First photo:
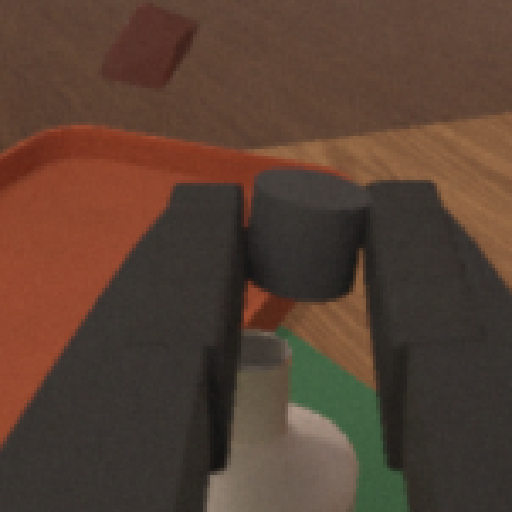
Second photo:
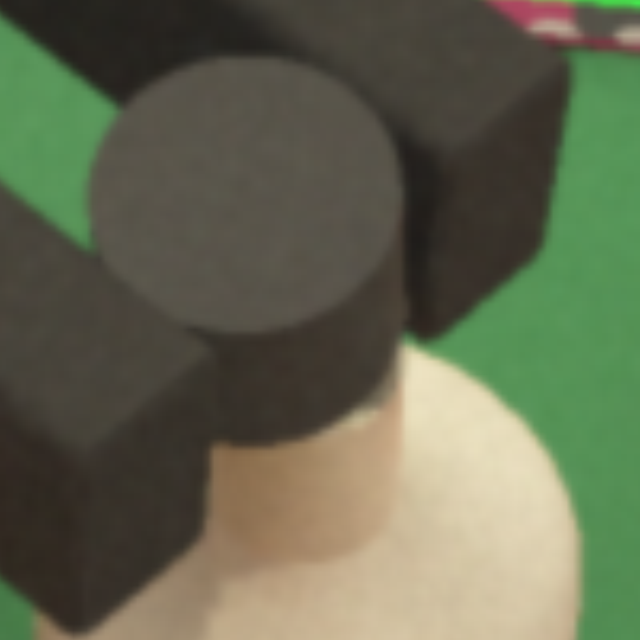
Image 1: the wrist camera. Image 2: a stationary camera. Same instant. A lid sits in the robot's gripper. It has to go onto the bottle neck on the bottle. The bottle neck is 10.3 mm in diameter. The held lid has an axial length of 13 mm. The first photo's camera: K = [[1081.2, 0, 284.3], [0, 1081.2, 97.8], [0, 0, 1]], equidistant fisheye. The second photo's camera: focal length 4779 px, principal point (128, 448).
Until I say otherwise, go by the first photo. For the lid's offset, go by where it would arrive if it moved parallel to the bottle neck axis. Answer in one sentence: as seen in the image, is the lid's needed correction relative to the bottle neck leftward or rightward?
Its needed correction is leftward.
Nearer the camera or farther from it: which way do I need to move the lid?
Nearer the camera.
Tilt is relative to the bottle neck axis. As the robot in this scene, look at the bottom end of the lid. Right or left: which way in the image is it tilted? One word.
left
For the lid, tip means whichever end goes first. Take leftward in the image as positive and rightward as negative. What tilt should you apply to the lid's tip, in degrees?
-7.7°
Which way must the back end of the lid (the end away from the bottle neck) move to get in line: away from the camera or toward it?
Toward it
